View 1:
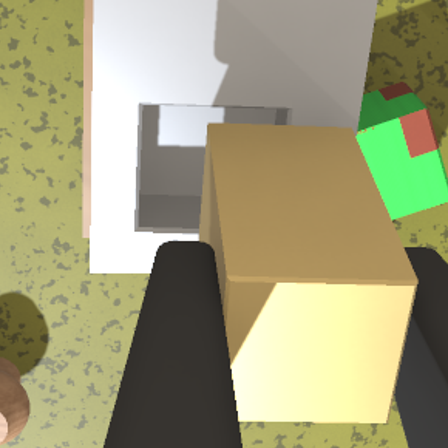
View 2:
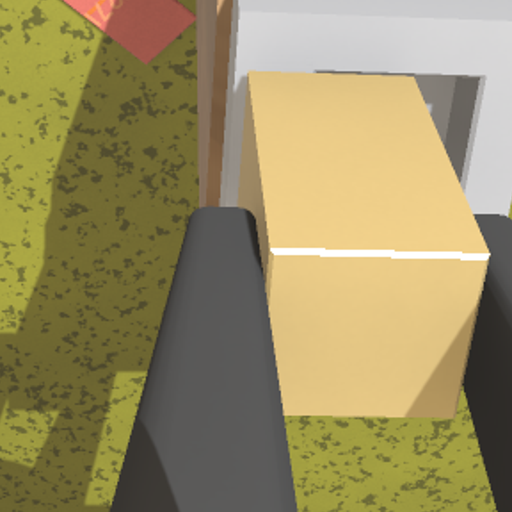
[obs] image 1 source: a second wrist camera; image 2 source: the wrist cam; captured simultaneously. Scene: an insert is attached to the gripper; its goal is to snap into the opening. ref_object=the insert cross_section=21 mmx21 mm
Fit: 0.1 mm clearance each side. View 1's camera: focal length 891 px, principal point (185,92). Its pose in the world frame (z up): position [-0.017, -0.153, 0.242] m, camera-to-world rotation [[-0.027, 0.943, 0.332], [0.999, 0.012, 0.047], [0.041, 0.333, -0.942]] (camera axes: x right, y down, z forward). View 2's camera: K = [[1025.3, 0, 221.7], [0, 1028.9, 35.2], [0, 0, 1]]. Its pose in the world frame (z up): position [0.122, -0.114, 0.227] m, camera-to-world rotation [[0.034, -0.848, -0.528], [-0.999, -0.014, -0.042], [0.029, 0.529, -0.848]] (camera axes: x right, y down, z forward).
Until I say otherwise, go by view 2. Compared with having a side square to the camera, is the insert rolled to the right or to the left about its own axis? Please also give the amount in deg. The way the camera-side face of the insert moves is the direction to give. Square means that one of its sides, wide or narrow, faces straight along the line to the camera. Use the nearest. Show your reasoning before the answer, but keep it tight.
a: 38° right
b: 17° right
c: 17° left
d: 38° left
Across its tip, its midline runs from (245,141) to (398,146)
Square to the camera, that would run from (246,160) to (398,126)
So it's rolled about 17° to the right
Final answer: b
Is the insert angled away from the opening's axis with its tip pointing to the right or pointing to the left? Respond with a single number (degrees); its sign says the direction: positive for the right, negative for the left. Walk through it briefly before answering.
Tip at (322,143)
30 mm back along its center line: (357,296)
If it were straight, that would be at (357,296)
The difference has a component of 0.0 px to the left
At about 9.62 px/mm, that's 0.0 / 9.62 = 0.0 mm
Its rear end leans asin(0.0 / 30) = 0° that way
Final answer: 0
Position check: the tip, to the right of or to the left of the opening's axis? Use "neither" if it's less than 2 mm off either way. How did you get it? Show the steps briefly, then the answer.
Tip at (322,143), opening at (389,148)
Gap along the axis ≈ 1.4 mm
Pushed straight in, it lands at (321,138)
Its miss has a component of 62.9 px to the left
Scale that way ≈ 7.61 px/mm
Offset = 62.9 / 7.61 = 8.3 mm
Final answer: Left
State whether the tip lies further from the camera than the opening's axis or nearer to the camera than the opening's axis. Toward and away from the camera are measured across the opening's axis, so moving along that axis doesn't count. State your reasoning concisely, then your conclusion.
View 2: tip at (322,143), opening at (389,148)
View 1: tip at (272,185), opening at (210,172)
Let g be the gap along the axis, d the offset away from view 2's camera, and s the offset to the right in view 2
s ≈ -8.3 mm
In view 2 it looks -3.2 mm out along the axis: 0.56 g + 0.83 d + 0.04 s = -3.2
In view 1 it looks 3.1 mm out along the axis: 0.52 g - 0.84 d + 0.15 s = 3.1
Solving: g = 1.3 mm, d = -4.4 mm
Final answer: Nearer
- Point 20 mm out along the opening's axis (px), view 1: (220,251)
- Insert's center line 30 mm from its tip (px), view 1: (303,317)
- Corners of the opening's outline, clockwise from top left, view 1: (142,106), (288,111), (274,232), (137,229)
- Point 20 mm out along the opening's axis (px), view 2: (420,241)
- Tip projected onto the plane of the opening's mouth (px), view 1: (271,180)
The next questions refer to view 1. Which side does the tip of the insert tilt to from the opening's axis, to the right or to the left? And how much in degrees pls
0°
